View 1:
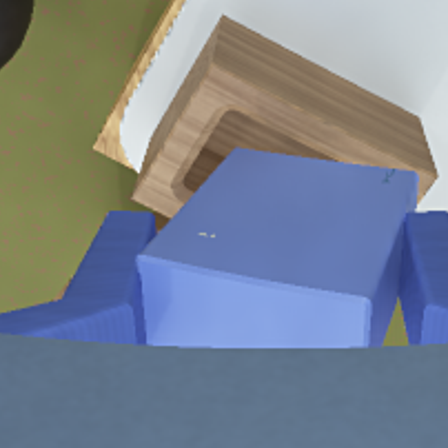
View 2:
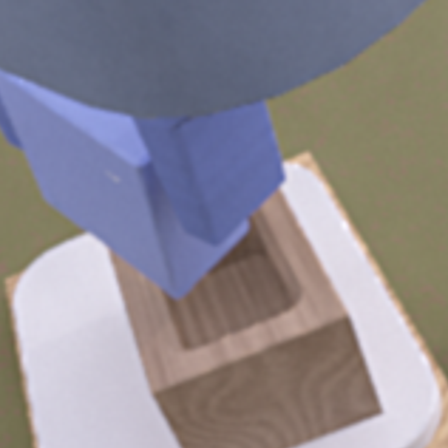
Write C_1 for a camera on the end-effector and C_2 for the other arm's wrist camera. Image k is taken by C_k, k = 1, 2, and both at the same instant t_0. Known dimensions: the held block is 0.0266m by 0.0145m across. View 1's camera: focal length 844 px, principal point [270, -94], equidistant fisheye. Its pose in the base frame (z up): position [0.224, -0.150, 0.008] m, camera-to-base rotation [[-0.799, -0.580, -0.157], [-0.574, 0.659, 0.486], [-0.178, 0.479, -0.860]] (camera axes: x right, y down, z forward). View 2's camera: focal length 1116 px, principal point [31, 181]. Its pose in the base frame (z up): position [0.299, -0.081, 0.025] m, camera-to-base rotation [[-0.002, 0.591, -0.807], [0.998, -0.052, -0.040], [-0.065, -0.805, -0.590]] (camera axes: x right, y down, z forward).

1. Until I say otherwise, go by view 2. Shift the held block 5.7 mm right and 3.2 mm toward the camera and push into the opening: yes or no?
No. Tilt the held block's rear end 5 degrees left and 17 degrees away from the camera, pivoting on its leading end. Roll it 30 degrees clockwise, as seen from its rear end. Then make that move, and slide it straight in.
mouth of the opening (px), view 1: [283, 191]
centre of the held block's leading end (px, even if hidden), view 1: [322, 203]
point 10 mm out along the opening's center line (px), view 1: [283, 227]
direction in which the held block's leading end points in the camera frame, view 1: [0.31, -0.14, 0.94]
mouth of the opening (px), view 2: [207, 255]
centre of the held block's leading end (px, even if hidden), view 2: [143, 213]
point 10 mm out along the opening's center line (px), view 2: [185, 205]
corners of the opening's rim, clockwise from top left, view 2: [134, 217], [232, 175], [293, 300], [179, 346]
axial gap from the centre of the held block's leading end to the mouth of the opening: 9.2 mm
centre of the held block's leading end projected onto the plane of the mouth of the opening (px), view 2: [164, 258]
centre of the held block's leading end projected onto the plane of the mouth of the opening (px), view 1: [320, 171]
